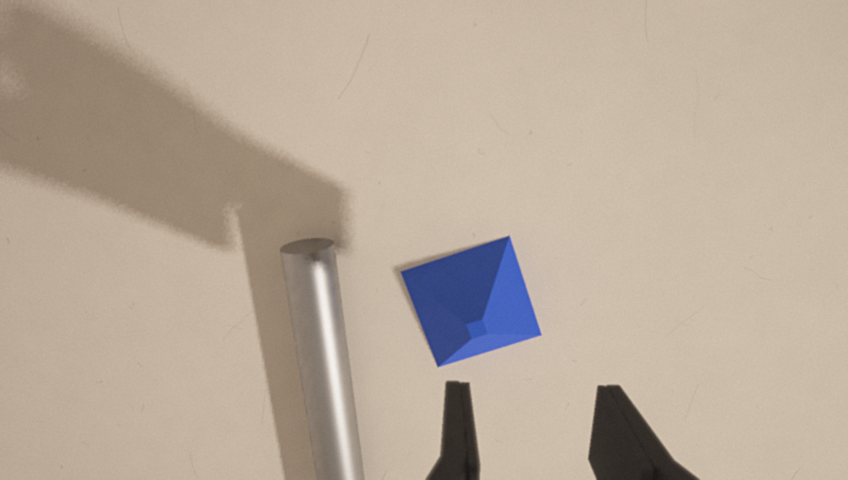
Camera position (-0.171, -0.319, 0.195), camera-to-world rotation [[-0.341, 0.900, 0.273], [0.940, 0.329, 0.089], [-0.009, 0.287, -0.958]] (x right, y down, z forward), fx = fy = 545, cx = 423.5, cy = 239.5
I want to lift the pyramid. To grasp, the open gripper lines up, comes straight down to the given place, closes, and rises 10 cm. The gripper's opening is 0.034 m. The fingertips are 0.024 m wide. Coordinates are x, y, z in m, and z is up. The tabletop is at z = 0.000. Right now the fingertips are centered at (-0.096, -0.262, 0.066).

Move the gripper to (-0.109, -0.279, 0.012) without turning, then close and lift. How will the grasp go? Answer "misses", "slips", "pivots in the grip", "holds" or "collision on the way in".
slips

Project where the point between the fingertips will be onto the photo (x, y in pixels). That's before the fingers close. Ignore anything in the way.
(474, 287)
